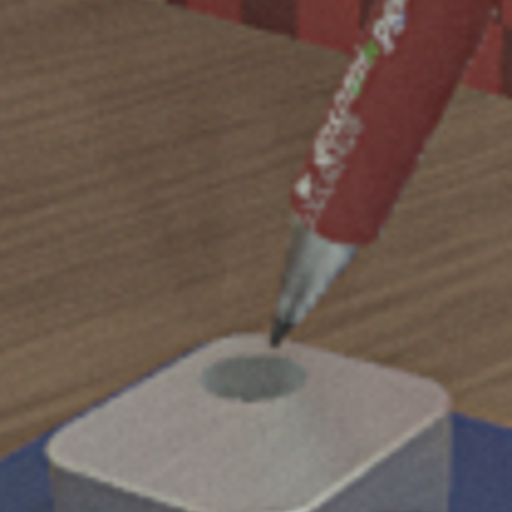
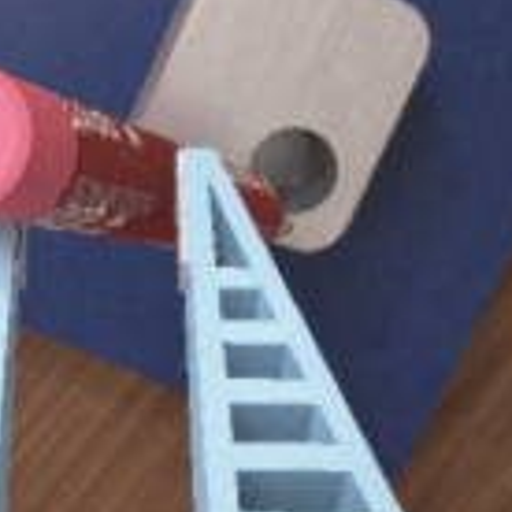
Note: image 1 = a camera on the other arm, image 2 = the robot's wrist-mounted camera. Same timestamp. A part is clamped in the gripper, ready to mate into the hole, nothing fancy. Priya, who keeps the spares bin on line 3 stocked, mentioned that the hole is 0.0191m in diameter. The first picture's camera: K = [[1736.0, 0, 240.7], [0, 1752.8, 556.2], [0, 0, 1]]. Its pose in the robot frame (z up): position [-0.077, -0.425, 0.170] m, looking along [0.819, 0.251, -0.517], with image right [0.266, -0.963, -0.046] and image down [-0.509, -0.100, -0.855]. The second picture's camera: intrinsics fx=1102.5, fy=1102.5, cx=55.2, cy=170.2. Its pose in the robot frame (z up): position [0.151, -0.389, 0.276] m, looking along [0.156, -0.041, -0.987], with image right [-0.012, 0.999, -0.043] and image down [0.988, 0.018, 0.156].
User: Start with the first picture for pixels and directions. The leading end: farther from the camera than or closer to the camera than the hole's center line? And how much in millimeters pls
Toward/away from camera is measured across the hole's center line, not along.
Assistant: 11.8 mm farther

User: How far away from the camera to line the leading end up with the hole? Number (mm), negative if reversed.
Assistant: -11.8

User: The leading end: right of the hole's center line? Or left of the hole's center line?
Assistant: Right

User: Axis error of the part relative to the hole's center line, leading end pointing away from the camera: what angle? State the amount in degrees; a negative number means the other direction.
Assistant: 22.6

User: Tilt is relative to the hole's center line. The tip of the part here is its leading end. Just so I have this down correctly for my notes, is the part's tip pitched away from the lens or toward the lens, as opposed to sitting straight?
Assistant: Away

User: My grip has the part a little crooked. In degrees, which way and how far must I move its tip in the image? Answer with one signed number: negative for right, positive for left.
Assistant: -20.2°

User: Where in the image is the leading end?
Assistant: (272, 345)

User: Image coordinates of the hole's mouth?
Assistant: (253, 377)

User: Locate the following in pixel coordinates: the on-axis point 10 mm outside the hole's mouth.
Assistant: (251, 324)

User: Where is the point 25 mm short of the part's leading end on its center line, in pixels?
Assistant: (320, 246)

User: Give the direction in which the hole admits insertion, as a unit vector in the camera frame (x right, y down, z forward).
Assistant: [0.05, 0.85, 0.52]

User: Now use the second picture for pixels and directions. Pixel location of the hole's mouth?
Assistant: (293, 171)

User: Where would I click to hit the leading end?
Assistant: (289, 228)

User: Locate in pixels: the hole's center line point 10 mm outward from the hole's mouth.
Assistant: (301, 178)

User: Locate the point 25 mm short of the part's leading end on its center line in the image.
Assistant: (254, 218)

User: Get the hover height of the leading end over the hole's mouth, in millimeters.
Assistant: 0.6

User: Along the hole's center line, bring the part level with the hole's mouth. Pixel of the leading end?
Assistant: (289, 227)

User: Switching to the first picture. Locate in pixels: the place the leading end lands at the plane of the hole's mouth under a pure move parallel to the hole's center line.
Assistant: (273, 348)
